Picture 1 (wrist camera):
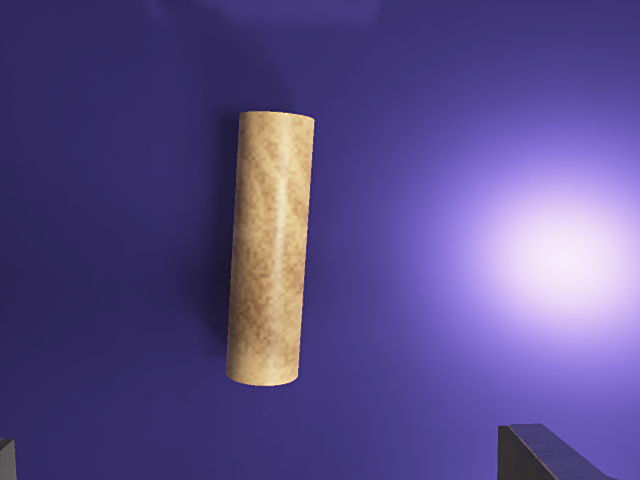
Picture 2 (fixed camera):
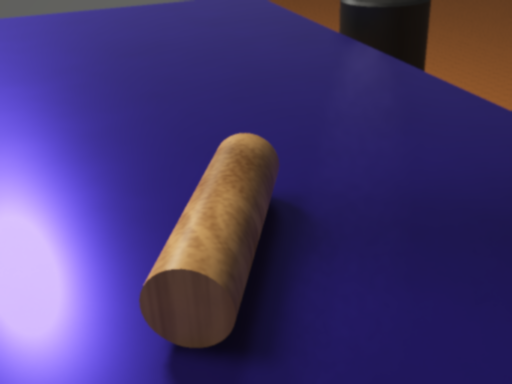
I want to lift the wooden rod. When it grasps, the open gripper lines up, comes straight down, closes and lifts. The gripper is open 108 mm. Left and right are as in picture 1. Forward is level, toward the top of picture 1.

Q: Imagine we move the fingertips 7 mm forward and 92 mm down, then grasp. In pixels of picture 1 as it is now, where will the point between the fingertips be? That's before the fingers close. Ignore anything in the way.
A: (275, 333)

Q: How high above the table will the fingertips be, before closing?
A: 13 mm

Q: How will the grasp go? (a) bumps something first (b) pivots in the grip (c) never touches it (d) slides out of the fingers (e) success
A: e

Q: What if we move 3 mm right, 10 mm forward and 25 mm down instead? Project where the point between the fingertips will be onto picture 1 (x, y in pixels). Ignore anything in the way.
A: (278, 387)

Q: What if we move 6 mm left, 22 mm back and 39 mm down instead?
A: (250, 474)

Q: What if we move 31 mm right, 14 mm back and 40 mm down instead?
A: (374, 445)

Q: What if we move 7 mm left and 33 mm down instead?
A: (244, 411)
